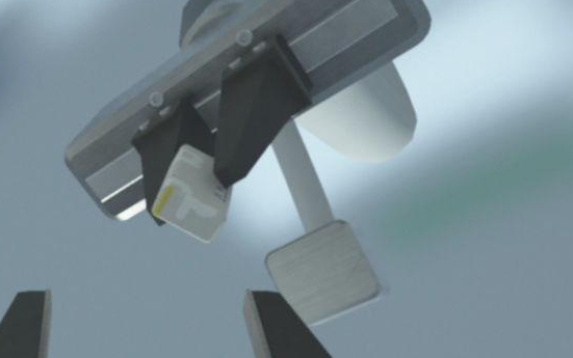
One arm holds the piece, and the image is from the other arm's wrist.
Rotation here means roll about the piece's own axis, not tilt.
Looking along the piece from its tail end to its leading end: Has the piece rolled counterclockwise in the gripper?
no
